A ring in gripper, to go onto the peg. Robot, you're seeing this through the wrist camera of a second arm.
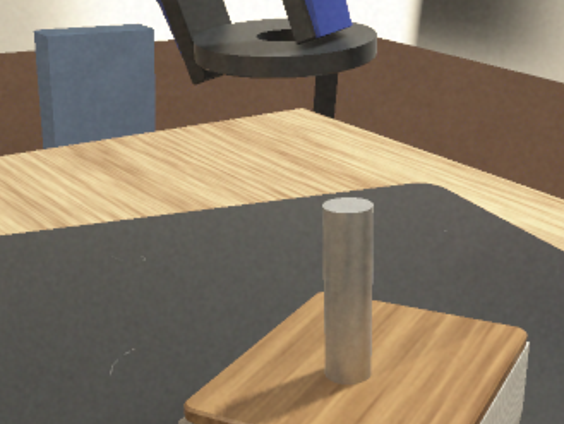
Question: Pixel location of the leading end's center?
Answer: [285, 55]
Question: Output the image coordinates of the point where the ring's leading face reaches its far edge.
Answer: [288, 36]
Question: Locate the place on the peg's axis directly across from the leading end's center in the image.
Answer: [347, 54]
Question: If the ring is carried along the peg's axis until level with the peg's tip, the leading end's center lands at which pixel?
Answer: [290, 204]
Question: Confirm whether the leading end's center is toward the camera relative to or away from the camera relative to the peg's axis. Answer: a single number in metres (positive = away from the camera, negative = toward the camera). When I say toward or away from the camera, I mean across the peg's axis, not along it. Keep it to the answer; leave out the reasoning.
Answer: 0.0016
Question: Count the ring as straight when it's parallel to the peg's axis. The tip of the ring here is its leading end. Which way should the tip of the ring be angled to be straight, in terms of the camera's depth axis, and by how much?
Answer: Toward the camera, 5°
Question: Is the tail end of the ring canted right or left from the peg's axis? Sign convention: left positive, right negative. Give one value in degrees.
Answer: 0
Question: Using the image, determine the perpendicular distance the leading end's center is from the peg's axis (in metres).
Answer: 0.0146
